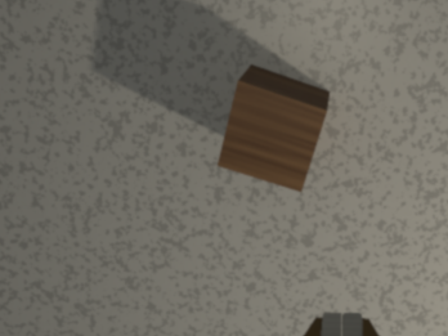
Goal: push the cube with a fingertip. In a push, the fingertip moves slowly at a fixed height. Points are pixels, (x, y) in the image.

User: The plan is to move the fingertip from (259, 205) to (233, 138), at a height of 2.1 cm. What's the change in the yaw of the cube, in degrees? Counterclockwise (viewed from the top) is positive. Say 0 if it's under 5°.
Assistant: -21
